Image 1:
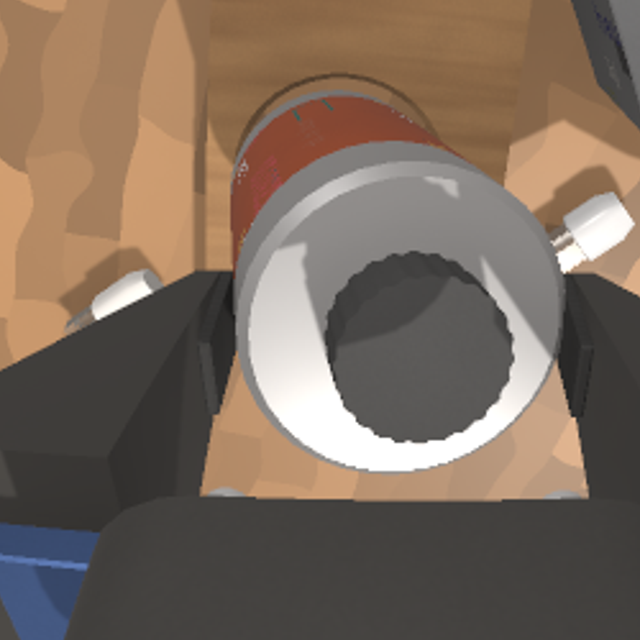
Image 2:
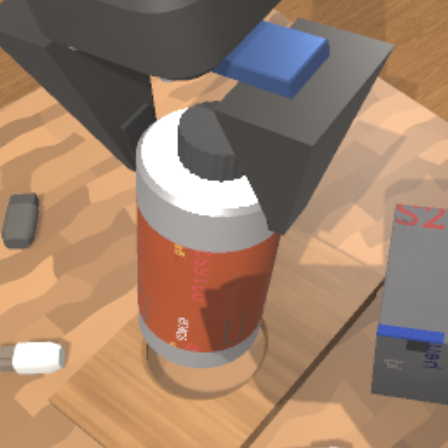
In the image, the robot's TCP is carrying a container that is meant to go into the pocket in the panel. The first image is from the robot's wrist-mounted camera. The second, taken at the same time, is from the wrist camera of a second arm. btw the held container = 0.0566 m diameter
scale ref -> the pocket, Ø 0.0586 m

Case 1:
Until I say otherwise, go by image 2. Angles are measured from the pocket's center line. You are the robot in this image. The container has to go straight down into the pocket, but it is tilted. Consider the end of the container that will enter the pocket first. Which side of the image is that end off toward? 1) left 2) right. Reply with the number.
1
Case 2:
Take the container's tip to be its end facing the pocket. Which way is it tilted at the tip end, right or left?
left
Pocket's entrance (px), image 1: (339, 176)
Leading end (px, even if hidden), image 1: (333, 191)
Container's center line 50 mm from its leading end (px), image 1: (361, 243)
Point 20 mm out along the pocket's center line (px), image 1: (337, 203)
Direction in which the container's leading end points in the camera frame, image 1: [-0.21, -0.30, 0.93]
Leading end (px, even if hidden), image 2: (199, 318)
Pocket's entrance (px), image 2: (204, 342)
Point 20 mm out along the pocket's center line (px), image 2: (198, 320)
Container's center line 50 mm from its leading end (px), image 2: (207, 249)
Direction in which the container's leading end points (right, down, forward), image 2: [-0.15, 0.59, 0.80]
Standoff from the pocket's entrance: 17 mm
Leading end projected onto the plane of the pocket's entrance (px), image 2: (205, 338)
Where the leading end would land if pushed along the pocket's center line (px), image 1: (335, 169)
